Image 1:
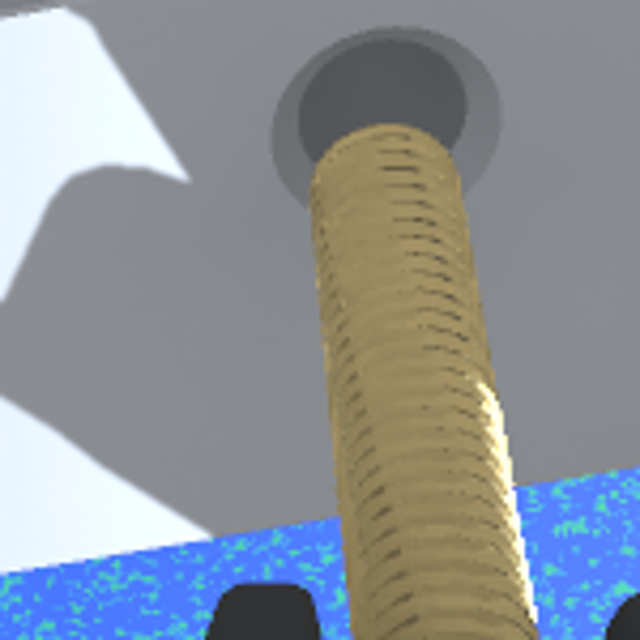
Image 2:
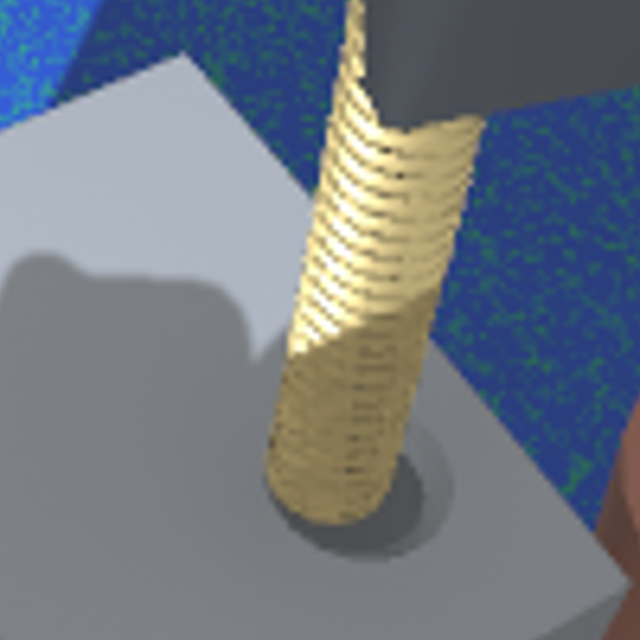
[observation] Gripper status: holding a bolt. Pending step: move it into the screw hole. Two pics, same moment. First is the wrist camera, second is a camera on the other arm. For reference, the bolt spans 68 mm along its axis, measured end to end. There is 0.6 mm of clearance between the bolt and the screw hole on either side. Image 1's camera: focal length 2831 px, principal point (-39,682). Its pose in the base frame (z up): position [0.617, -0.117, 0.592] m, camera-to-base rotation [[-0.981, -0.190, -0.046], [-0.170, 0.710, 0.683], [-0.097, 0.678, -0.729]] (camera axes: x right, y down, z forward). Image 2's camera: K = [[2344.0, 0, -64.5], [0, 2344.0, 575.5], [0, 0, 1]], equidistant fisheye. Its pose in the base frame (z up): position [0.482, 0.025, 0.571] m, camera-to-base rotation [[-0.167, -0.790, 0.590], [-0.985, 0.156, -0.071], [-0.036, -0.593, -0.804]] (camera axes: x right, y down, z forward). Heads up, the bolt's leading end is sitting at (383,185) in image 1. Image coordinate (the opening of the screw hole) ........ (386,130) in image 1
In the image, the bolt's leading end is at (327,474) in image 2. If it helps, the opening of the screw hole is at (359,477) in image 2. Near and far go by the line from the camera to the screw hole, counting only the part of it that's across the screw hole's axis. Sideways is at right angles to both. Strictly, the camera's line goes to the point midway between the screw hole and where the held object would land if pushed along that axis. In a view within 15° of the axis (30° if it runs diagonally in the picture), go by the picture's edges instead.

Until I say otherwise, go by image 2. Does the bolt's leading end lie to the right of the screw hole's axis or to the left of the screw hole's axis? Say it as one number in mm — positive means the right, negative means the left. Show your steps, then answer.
Leading end at (327,474), screw hole at (359,477)
Gap along the axis ≈ 1.7 mm
Pushed straight in, it lands at (323,486)
Its miss has a component of 31.5 px to the left
Scale that way ≈ 12.87 px/mm
Offset = 31.5 / 12.87 = 2.4 mm
Answer: -2.4
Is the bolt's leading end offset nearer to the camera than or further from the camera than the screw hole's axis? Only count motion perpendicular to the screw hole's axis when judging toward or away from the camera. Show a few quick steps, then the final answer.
Image 2: leading end at (327,474), screw hole at (359,477)
Image 1: leading end at (383,185), screw hole at (386,130)
Let g be the gap along the axis, d the offset away from image 2's camera, and s the offset to the right in image 2
s ≈ -2.4 mm
In image 2 it looks -0.6 mm out along the axis: 0.57 g + 0.82 d + 0.01 s = -0.6
In image 1 it looks 3.4 mm out along the axis: 0.53 g - 0.72 d - 0.45 s = 3.4
Solving: g = 1.8 mm, d = -1.9 mm
Answer: nearer
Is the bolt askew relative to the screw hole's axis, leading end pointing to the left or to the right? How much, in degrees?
right, 2 degrees
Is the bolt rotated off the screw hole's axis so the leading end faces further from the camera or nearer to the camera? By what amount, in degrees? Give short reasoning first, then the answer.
Leading end at (327,474)
30 mm back along its center line: (387,209)
If it were straight, that would be at (400,229)
The difference has a component of 15.1 px further from the camera
At about 11.29 px/mm, that's 15.1 / 11.29 = 1.3 mm
Its rear end leans asin(1.3 / 30) = 2° that way, so its leading end points nearer to the camera
Answer: nearer, 2 degrees
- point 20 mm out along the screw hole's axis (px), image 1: (430,303)
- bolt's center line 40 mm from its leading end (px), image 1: (435,574)
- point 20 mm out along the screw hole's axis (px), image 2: (409,323)
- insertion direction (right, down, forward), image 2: [-0.03, 0.51, 0.86]
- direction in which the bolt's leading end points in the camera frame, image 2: [0.00, 0.55, 0.83]
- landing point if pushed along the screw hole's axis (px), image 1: (379,171)
